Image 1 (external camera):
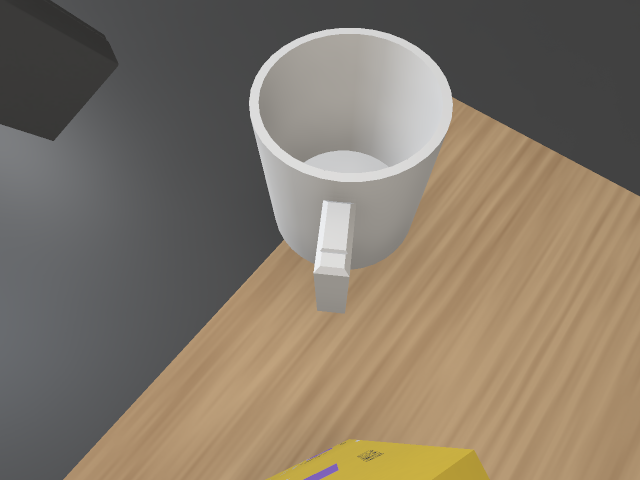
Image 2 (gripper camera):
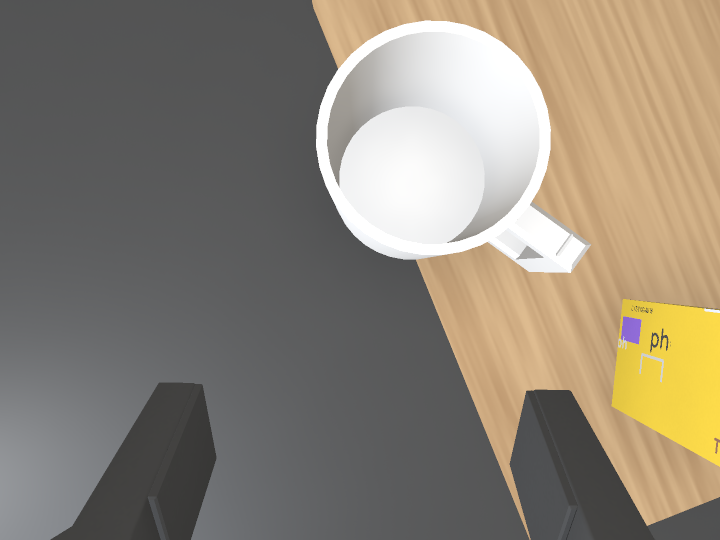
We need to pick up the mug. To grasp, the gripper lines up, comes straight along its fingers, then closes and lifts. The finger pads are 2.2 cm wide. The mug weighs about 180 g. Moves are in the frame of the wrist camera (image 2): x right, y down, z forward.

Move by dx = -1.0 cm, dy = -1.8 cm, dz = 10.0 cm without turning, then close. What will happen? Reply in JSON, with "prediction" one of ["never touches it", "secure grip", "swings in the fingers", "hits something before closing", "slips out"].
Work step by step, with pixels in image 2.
Open fingertips: [256, 306] and [416, 308]
Their height above the table: 3.3 cm
Way in: clear.
Between the pads: nothing. They close 1.3 cm to the side of it.
Answer: {"prediction": "never touches it"}

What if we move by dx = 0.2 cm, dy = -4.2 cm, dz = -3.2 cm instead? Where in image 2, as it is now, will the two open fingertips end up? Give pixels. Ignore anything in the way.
[158, 202] and [594, 209]

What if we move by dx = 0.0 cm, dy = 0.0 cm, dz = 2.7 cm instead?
[239, 392] and [485, 396]

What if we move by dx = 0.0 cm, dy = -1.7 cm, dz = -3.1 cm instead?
[152, 367] and [578, 375]

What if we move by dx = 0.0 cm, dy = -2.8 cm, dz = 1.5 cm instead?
[228, 289] and [498, 294]

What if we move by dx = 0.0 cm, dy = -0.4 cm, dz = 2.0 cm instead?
[233, 383] and [492, 388]

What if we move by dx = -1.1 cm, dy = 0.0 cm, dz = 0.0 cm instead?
[157, 422] and [463, 428]

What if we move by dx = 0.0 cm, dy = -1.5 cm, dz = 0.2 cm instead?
[213, 349] and [516, 355]
